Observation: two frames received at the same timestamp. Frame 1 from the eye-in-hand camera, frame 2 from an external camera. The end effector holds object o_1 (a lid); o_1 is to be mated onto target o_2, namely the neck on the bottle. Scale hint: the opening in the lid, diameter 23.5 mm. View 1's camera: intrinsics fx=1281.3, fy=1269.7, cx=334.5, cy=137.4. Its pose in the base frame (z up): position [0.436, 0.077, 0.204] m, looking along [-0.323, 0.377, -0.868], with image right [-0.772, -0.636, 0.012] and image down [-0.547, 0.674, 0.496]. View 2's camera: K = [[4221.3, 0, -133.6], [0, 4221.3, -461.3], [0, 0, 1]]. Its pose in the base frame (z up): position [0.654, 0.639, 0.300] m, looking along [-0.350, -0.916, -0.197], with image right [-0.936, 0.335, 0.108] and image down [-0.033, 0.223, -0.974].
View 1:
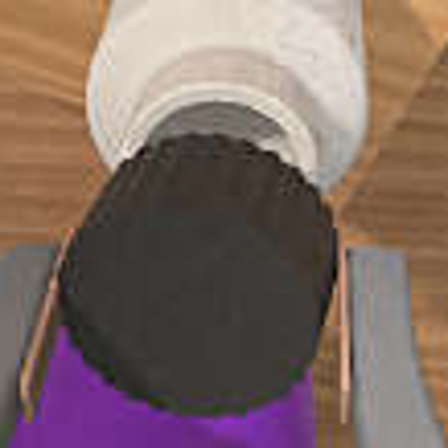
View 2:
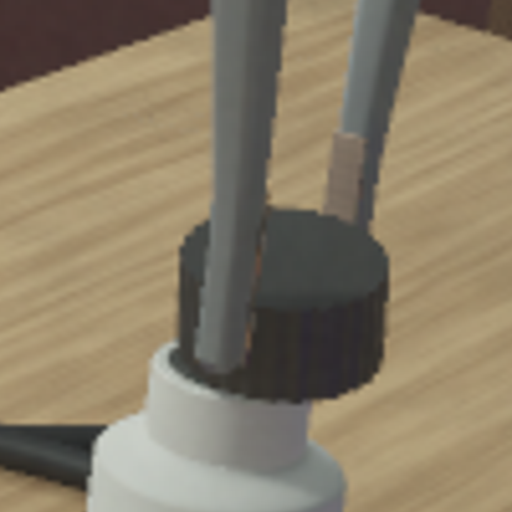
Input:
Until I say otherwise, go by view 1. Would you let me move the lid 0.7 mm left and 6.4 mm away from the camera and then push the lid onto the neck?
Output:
Not yet. That move goes the wrong way. Tilt the lid's tail end 10 deg right, pivoting on its leading end. Move the lid 0.7 mm left and 6.4 mm toward the camera. Then push it straight on.
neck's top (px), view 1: [219, 171]
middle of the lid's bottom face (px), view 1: [217, 240]
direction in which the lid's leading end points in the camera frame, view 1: [0.16, -0.49, 0.86]
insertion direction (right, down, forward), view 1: [-0.01, -0.50, 0.87]
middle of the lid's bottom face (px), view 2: [279, 348]
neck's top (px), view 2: [233, 367]
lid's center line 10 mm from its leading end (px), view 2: [283, 285]
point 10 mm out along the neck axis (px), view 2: [242, 300]
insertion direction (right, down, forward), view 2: [-0.11, 0.97, 0.20]
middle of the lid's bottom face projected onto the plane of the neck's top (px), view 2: [274, 381]
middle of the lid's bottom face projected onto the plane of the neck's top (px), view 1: [220, 217]

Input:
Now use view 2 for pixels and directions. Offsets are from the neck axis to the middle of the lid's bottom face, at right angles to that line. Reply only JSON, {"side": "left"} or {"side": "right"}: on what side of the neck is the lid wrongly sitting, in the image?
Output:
{"side": "right"}

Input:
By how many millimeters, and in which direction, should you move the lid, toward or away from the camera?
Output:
2.7 mm away from the camera

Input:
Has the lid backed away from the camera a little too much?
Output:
No

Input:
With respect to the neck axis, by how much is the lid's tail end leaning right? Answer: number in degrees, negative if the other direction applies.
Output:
-4

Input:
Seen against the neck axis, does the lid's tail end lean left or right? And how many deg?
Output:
4 deg left
